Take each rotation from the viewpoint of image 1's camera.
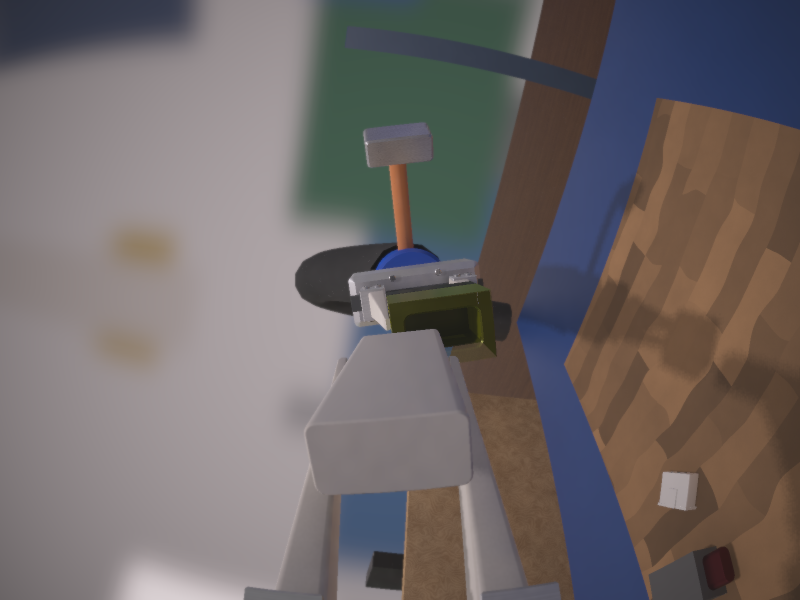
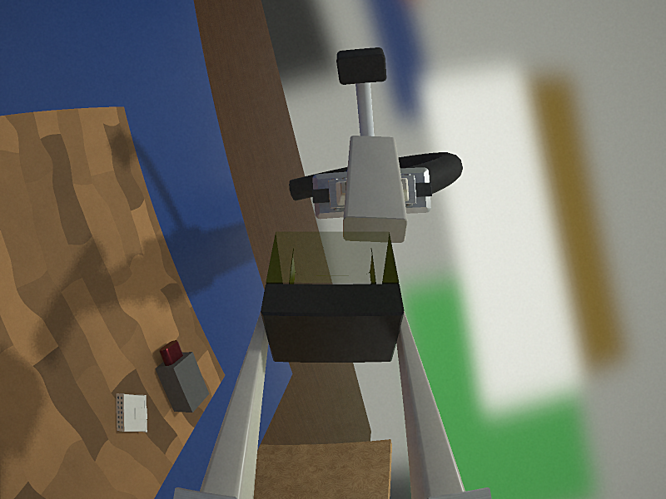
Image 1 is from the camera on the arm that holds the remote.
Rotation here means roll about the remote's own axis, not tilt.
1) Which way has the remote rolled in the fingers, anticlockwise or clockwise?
Anticlockwise
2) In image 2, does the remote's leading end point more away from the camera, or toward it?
Toward
